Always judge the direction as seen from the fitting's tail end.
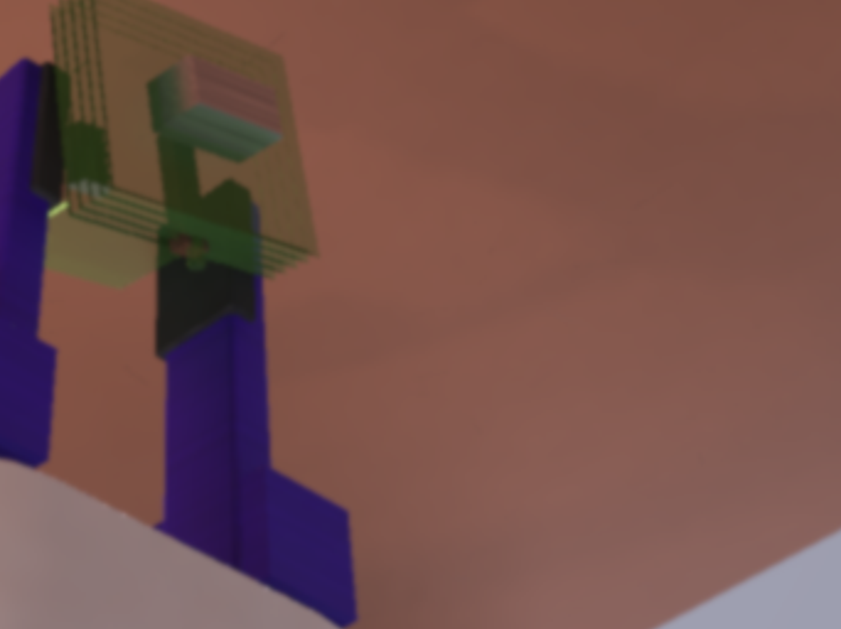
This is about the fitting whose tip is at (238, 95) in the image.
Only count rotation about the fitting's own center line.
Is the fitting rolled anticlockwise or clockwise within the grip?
clockwise

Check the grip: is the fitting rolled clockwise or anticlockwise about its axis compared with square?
clockwise
